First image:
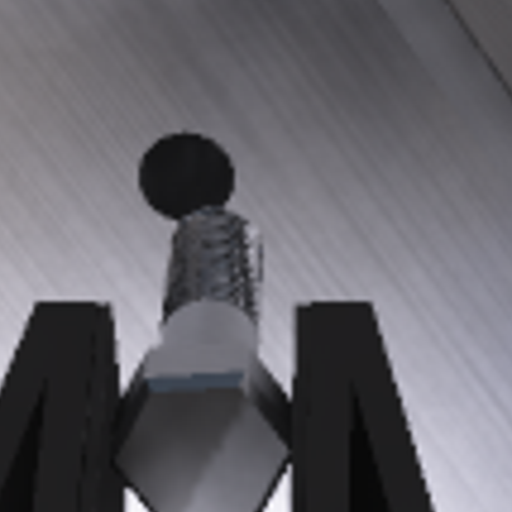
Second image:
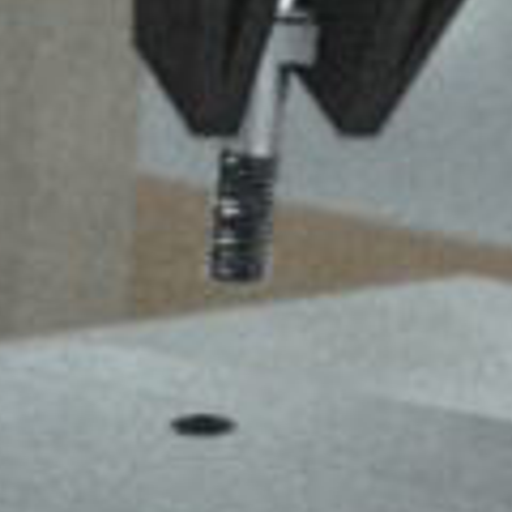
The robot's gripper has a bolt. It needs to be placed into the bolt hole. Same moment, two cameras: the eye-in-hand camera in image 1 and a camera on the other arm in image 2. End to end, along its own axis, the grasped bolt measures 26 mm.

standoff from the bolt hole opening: 1.38 cm
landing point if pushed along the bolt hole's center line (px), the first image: (227, 167)
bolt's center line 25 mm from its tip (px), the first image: (202, 449)
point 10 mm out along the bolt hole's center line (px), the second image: (209, 323)
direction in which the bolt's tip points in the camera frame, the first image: [-0.02, -0.41, 0.91]
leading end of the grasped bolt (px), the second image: (235, 279)
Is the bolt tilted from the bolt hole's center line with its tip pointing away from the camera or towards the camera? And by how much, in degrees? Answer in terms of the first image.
towards, 3°
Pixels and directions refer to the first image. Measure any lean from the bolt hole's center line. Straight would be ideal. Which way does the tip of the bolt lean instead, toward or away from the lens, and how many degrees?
Toward the lens, 3°
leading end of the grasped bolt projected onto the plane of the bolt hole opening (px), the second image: (226, 419)
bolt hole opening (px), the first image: (186, 177)
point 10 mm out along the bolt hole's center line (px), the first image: (176, 235)
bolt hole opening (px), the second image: (203, 425)
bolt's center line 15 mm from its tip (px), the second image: (252, 124)
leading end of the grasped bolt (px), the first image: (216, 248)
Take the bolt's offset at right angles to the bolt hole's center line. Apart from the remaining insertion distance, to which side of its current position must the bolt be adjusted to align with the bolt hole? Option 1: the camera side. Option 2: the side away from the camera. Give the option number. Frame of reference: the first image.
2
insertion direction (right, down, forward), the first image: [0.00, -0.37, 0.93]
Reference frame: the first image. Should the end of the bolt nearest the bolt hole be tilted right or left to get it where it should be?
right
